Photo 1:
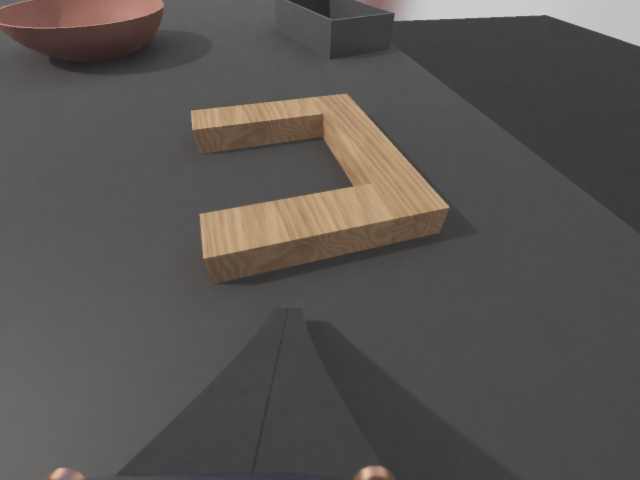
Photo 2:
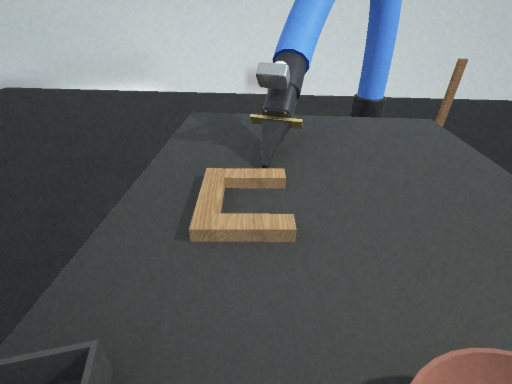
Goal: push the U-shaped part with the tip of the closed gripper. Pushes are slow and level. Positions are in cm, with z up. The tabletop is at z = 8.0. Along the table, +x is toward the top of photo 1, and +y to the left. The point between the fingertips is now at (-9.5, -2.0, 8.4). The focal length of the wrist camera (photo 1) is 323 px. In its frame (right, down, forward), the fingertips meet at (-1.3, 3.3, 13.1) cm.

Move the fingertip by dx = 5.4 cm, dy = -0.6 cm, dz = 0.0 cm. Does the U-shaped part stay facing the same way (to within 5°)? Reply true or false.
true

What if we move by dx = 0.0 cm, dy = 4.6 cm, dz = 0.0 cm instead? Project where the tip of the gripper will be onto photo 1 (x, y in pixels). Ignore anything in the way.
(173, 318)

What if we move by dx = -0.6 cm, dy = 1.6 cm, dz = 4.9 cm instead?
(222, 249)

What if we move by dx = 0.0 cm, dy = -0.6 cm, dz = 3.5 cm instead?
(302, 264)

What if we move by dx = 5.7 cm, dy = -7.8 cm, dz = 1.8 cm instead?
(452, 199)
